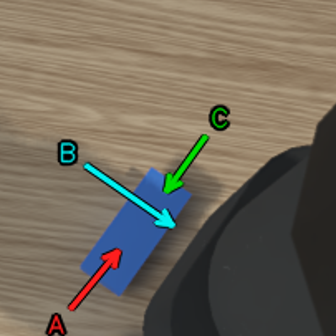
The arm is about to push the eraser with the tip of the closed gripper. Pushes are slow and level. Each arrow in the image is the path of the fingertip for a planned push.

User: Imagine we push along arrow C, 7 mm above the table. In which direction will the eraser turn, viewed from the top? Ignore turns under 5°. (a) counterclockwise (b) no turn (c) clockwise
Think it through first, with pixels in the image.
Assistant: The push goes from [205, 137] to [167, 190].
In the image, it goes mostly down.
The center of mass is at [135, 232].
The push's line passes through the center of mass.
Pushing down, through the center of mass, slides it with almost no turn.
Answer: b
